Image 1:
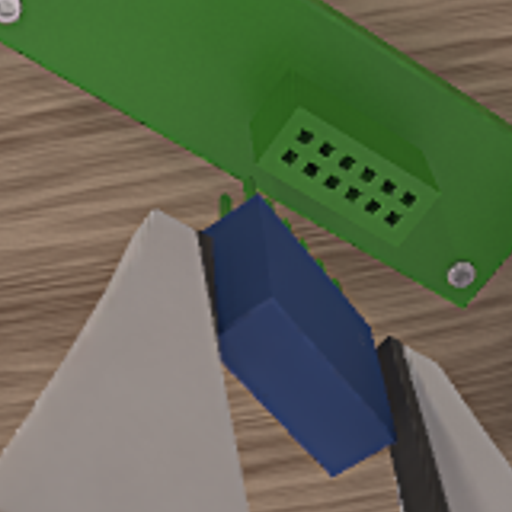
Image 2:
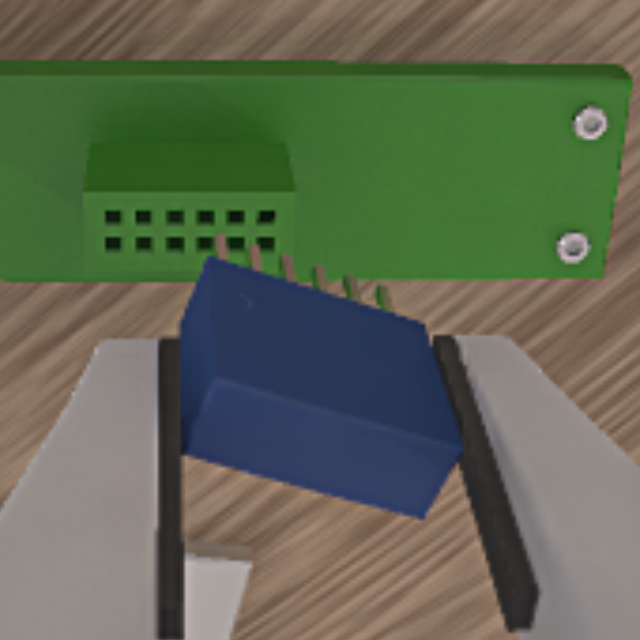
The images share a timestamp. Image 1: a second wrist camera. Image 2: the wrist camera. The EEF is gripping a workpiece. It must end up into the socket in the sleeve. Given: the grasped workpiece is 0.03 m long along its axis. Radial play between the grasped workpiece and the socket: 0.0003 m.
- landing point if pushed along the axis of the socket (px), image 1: (269,169)
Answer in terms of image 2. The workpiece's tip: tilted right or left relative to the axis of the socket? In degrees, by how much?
0°
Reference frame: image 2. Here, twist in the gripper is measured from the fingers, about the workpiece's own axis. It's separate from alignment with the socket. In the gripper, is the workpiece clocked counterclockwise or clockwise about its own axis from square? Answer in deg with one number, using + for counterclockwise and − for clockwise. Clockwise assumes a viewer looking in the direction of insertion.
-20
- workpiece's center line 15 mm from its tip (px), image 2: (308,358)
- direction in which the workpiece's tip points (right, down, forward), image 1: [0.00, -0.43, 0.91]
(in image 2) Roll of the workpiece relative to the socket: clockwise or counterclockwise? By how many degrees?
20° clockwise
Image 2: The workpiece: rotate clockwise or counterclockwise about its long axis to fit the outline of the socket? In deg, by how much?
20° counterclockwise
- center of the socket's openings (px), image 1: (350,179)
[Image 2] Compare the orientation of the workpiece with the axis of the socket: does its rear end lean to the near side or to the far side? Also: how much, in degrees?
0°
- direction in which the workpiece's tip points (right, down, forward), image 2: [0.00, -0.41, 0.91]
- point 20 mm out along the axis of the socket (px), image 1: (372,254)
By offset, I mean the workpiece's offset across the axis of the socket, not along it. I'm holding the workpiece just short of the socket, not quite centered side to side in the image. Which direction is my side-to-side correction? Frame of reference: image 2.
Leftward.
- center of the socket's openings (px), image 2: (189,231)
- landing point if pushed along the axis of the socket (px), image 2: (279,195)
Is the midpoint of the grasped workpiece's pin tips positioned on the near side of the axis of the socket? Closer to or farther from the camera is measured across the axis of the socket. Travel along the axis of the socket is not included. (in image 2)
yes
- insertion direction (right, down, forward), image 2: [0.00, -0.42, 0.91]
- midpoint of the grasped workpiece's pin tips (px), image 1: (280,241)
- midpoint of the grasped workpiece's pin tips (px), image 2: (294,278)
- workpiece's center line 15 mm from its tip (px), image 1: (291,311)
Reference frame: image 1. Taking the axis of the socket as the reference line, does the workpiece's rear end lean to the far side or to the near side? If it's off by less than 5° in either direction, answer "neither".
neither
